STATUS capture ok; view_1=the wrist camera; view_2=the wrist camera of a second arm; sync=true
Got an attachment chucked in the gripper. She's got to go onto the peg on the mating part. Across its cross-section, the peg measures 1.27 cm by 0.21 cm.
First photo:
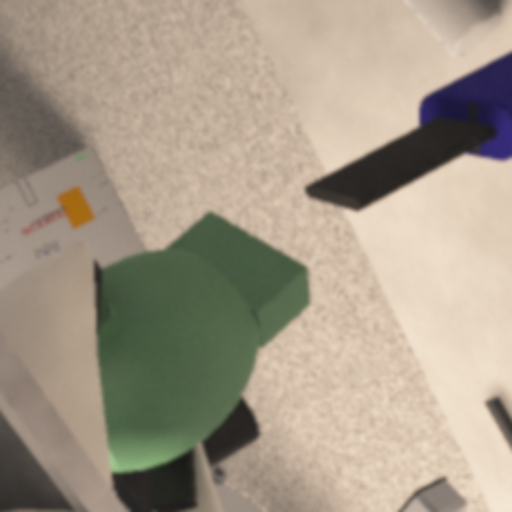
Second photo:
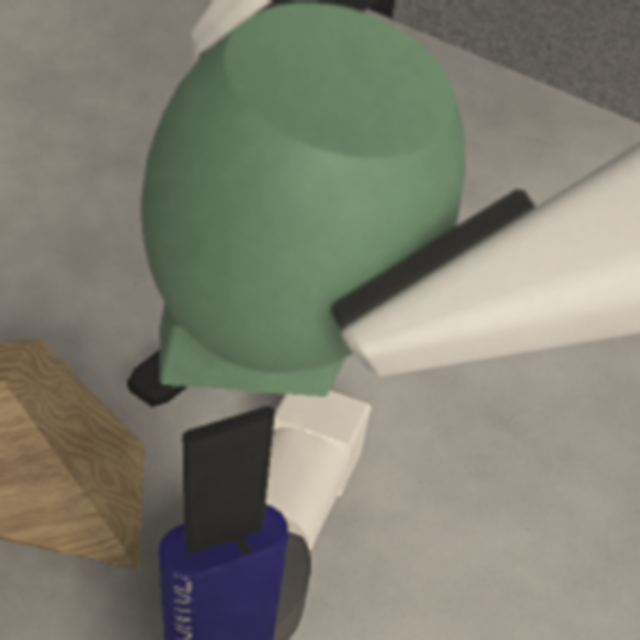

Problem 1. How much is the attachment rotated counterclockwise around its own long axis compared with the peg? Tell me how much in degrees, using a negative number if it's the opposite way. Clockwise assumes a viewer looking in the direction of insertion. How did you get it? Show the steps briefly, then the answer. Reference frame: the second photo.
Across its leading end, its midline runs from (159, 354) to (324, 368)
Matched to the peg, that would run from (164, 378) to (317, 344)
So it's rolled about 20° clockwise
Final answer: -20
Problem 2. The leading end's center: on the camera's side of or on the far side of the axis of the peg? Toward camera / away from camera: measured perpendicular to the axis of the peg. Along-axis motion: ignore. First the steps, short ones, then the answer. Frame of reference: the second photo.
The second photo: leading end at (243, 361), peg at (229, 423)
The first photo: leading end at (260, 255), peg at (331, 198)
Let g be the gap along the axis, d the offset away from the second photo's camera, and s the offset to the right in the second photo
s ≈ 1.3 mm
In the second photo it looks 7.1 mm out along the axis: 0.65 g + 0.76 d - 0.01 s = 7.1
In the first photo it looks 12.4 mm out along the axis: 0.85 g - 0.43 d - 0.31 s = 12.4
Solving: g = 13.8 mm, d = -2.5 mm
Final answer: camera's side
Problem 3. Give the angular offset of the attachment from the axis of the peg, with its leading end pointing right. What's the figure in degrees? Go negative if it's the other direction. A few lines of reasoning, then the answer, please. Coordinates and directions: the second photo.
Leading end at (243, 361)
30 mm back along its center line: (316, 149)
If it were straight, that would be at (256, 116)
The difference has a component of 60.4 px right
At about 11.64 px/mm, that's 60.4 / 11.64 = 5.2 mm
Its back end leans asin(5.2 / 30) = 10° that way, so its leading end points left
Final answer: -10
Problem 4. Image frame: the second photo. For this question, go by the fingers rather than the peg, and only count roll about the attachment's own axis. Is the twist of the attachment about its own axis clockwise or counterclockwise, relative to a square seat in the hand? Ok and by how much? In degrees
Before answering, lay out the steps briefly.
Across its leading end, its midline runs from (159, 354) to (324, 368)
Square in the fingers, that would run from (164, 378) to (317, 344)
So it's rolled about 20° clockwise
Final answer: clockwise, 20°
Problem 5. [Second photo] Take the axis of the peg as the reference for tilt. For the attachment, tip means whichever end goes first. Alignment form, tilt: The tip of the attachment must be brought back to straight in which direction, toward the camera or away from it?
The tip must be brought back 7° toward the camera.
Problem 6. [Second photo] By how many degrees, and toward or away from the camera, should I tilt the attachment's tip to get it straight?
7 degrees, toward the camera.
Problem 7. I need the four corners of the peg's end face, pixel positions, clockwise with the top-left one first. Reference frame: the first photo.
(303, 184), (358, 199), (361, 213), (306, 196)
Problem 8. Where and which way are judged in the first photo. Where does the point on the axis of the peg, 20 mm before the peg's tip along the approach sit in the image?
(220, 257)
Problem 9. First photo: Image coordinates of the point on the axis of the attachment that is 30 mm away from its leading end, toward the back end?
(110, 388)
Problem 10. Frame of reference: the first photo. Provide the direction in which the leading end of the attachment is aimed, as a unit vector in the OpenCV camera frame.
[0.74, -0.64, 0.21]
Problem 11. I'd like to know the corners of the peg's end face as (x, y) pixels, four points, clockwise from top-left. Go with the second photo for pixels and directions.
(180, 431), (270, 404), (277, 415), (186, 443)
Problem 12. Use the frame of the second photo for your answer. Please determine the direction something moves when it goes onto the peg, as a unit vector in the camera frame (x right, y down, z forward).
[-0.01, 0.57, 0.82]
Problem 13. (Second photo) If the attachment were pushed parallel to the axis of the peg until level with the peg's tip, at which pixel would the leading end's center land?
(238, 439)
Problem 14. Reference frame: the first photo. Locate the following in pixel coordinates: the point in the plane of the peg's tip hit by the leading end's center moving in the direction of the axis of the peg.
(334, 215)
